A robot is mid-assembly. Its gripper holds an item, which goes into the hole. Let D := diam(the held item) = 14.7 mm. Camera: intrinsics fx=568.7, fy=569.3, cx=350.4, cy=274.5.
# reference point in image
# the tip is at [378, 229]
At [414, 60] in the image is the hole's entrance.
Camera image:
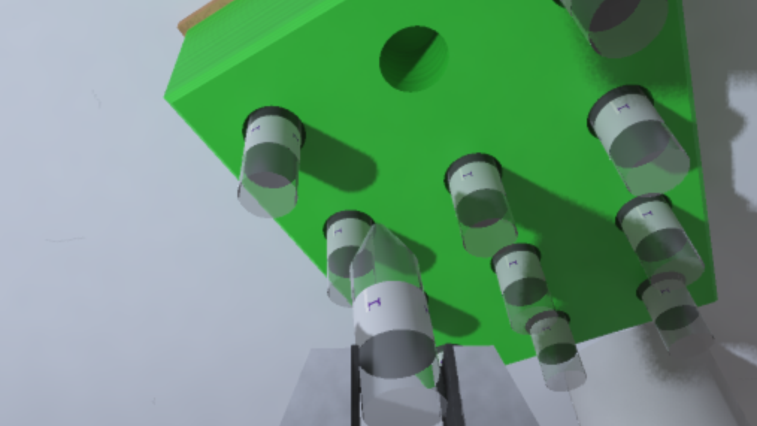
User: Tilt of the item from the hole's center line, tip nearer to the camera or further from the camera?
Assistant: further

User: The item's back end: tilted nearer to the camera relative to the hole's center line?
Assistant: yes

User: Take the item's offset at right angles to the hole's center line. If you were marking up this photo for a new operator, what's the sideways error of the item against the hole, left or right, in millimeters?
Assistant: Left, 14.2 mm

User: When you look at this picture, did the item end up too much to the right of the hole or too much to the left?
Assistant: left

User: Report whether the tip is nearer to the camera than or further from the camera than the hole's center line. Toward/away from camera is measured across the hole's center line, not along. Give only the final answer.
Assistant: further

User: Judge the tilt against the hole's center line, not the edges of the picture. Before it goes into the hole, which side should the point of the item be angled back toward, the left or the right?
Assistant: It should be angled back toward the right.

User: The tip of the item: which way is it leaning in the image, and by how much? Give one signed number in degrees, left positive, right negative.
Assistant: 2°

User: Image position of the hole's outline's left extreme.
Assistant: [379, 66]

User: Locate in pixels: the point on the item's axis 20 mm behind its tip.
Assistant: [387, 292]

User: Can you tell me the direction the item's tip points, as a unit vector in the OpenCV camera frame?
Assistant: [-0.06, -0.70, 0.71]

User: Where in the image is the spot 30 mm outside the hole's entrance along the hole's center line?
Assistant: [428, 128]

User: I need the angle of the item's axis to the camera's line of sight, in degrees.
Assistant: 40

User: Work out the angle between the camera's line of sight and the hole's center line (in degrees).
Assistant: 28

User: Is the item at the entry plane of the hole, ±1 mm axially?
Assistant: no

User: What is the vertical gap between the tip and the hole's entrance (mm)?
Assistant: 40.2

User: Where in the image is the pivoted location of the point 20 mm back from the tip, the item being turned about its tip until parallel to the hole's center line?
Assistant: [384, 296]
